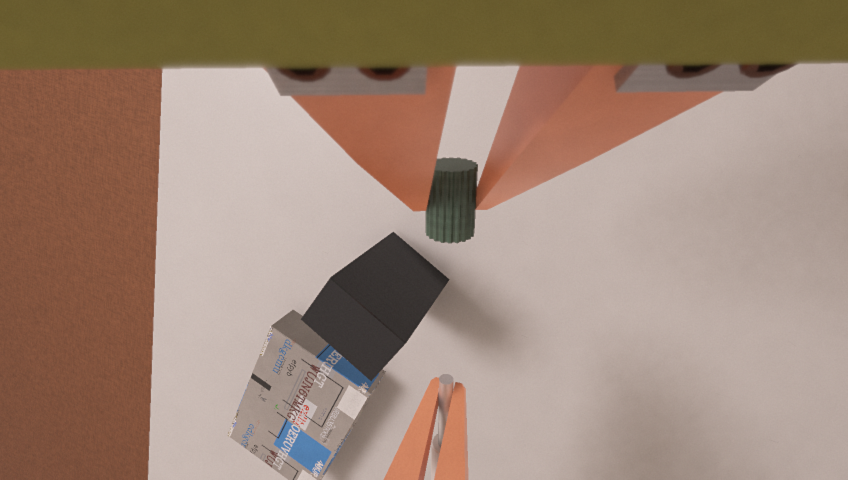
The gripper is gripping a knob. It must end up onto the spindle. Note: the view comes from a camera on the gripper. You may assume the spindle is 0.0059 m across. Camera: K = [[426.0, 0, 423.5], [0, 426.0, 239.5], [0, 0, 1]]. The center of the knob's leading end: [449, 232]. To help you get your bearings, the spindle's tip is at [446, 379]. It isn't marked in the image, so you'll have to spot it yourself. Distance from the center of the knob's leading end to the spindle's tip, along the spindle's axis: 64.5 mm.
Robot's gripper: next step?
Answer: It's lined up and straight, so guide it straight on.

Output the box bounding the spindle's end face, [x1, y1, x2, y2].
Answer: [438, 373, 453, 384]

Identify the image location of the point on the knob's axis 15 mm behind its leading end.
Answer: [450, 189]

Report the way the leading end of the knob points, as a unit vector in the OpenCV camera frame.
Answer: [0.00, 0.90, 0.44]

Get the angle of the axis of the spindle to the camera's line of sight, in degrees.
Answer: 46

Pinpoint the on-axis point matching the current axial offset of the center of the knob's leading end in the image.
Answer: [449, 232]

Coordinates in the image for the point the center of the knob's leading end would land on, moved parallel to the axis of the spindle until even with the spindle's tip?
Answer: [446, 379]

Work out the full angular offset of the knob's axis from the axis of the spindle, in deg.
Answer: 0
